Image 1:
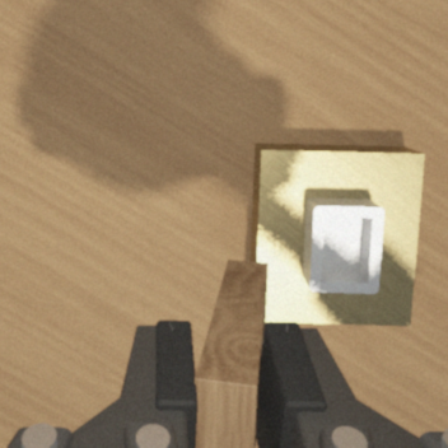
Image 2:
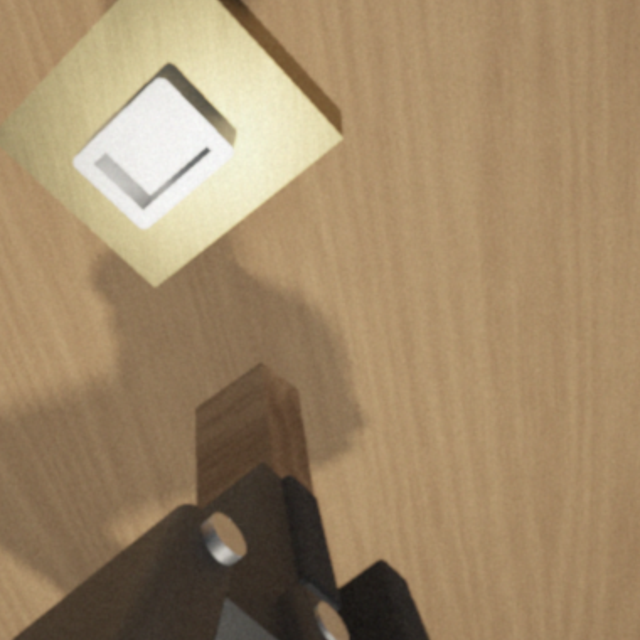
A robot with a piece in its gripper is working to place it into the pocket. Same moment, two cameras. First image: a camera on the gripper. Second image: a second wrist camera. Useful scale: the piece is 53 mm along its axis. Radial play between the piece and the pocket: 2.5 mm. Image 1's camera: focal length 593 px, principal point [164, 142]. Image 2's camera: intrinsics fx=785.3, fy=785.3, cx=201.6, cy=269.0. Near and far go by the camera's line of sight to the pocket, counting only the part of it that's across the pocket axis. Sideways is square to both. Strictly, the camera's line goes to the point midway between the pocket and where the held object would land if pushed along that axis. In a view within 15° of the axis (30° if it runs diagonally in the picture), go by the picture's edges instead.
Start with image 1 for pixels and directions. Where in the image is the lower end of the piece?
[246, 292]
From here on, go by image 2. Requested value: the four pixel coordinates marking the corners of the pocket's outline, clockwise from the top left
[92, 163], [161, 99], [212, 151], [143, 211]
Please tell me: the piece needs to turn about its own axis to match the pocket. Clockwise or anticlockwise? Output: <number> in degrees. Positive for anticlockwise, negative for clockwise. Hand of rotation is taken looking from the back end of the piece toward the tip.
0
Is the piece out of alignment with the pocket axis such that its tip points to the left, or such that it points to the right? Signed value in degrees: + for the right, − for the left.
-9
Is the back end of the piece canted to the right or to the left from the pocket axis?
right
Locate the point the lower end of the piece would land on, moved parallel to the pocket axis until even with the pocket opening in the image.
[261, 275]
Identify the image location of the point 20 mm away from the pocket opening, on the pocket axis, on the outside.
[132, 201]
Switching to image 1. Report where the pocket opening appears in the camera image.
[346, 250]
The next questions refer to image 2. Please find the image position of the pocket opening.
[151, 157]
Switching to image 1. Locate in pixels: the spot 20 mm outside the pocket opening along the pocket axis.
[367, 273]
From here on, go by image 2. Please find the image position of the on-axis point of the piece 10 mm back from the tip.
[249, 443]
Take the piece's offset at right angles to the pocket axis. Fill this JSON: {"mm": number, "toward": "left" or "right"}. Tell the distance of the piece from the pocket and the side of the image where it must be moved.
{"mm": 28.6, "toward": "left"}
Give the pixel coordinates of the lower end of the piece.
[246, 398]
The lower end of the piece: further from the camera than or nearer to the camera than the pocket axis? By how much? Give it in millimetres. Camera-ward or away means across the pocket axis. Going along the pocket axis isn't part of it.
20.7 mm further
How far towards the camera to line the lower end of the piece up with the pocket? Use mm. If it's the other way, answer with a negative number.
20.7
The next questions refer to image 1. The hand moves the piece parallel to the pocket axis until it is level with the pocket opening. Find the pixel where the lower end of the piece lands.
[231, 241]
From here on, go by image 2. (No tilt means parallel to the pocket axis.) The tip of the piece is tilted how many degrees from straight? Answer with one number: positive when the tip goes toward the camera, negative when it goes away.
+4°
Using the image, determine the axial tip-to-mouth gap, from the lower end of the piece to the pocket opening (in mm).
40.9
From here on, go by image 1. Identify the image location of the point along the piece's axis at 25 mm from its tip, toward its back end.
[238, 342]
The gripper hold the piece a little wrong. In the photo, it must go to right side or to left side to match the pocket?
Right side
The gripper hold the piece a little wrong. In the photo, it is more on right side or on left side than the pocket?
Left side
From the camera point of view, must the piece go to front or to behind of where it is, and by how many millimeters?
To behind, 20.4 mm
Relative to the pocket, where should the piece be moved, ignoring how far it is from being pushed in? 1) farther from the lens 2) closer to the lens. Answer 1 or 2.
1
